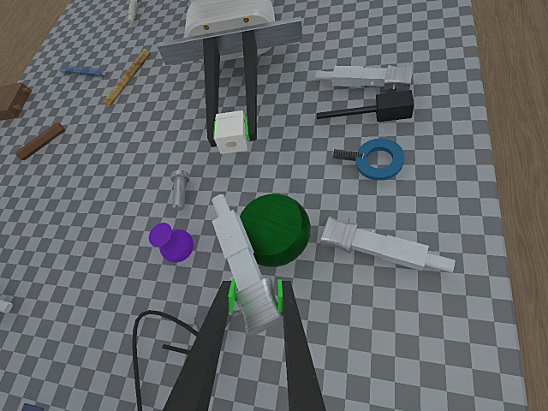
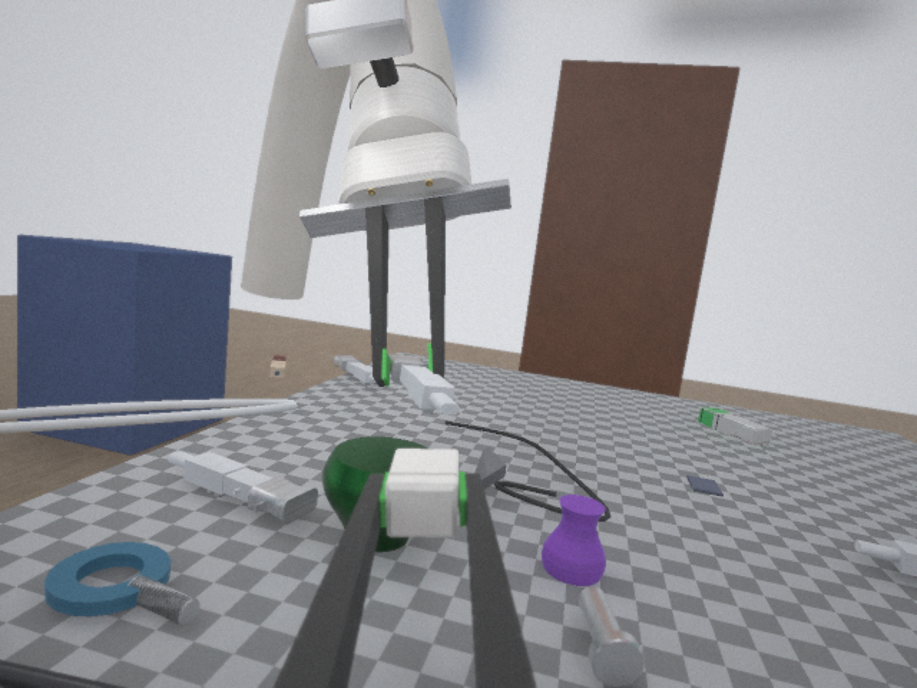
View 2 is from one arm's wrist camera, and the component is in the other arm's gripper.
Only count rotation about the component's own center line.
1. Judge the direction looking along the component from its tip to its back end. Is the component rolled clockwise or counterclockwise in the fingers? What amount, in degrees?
18 degrees clockwise
